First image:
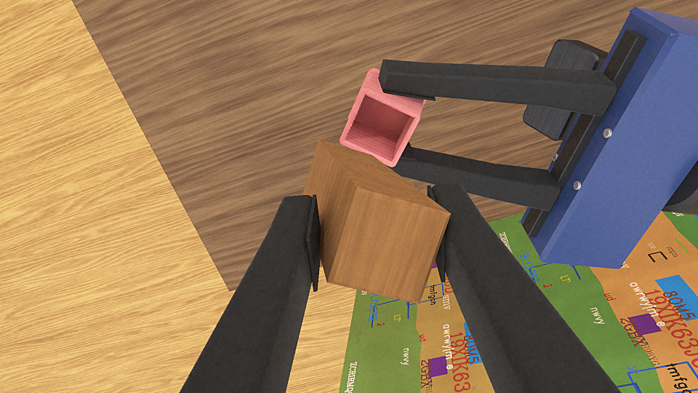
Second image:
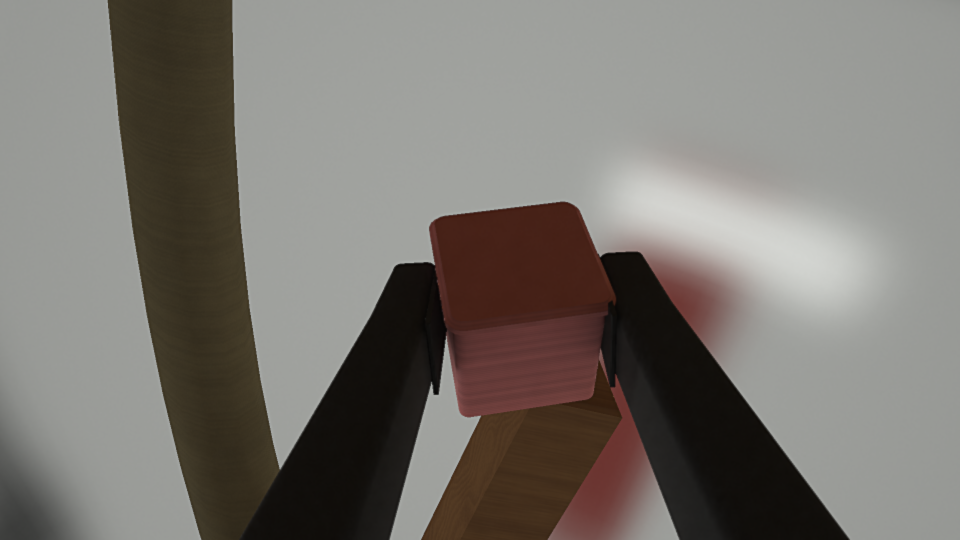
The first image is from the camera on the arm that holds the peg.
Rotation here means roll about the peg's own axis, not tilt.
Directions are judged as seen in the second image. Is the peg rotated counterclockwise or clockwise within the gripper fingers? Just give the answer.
Counterclockwise

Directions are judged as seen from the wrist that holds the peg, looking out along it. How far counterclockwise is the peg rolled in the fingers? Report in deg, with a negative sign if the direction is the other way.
-22.3

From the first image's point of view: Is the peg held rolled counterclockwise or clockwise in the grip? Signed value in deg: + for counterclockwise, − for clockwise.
-22.3

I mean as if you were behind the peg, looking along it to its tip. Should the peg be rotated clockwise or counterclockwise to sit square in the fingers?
Counterclockwise
